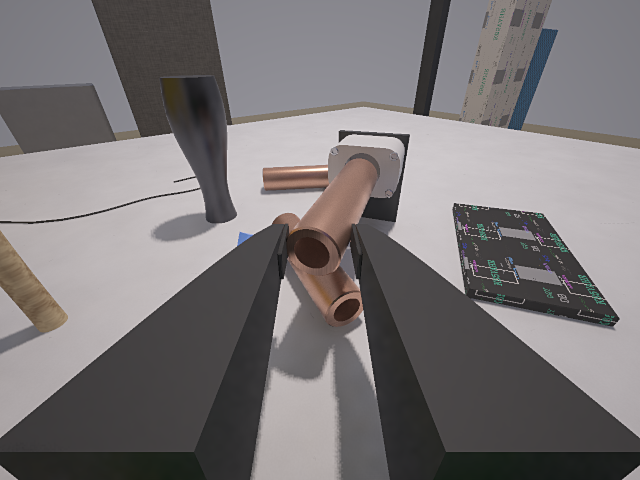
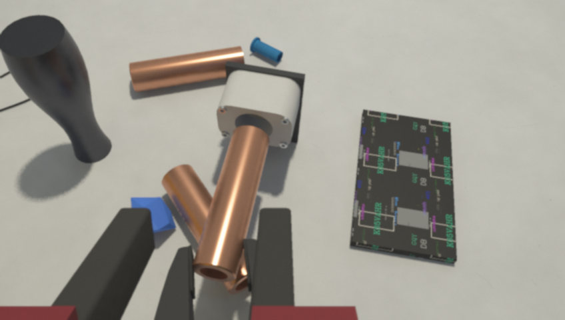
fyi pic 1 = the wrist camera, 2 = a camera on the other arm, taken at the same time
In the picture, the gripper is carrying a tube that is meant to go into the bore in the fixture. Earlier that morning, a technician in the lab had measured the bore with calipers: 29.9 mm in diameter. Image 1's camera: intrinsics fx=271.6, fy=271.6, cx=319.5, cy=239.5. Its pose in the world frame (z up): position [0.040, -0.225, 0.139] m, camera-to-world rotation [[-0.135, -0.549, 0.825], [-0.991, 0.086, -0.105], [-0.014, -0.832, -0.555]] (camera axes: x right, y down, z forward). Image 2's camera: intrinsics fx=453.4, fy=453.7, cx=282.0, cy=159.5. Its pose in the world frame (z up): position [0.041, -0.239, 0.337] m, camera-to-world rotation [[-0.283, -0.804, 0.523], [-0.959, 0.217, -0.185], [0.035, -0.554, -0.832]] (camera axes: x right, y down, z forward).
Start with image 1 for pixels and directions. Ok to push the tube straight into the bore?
Yes. It's lined up and straight, so guide it straight in.
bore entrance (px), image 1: (361, 171)
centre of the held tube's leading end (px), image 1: (359, 176)
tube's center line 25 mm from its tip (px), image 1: (351, 188)
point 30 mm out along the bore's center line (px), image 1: (352, 185)
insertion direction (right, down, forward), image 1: [0.34, -0.53, 0.78]
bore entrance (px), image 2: (253, 126)
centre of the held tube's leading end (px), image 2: (251, 137)
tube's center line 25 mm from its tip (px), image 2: (243, 164)
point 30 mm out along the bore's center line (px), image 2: (244, 158)
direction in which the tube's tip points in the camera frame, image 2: [0.18, -0.81, 0.56]
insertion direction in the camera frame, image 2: [0.19, -0.81, 0.55]
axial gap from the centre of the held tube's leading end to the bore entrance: 10 mm
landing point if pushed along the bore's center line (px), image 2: (254, 127)
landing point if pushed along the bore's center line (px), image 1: (362, 172)
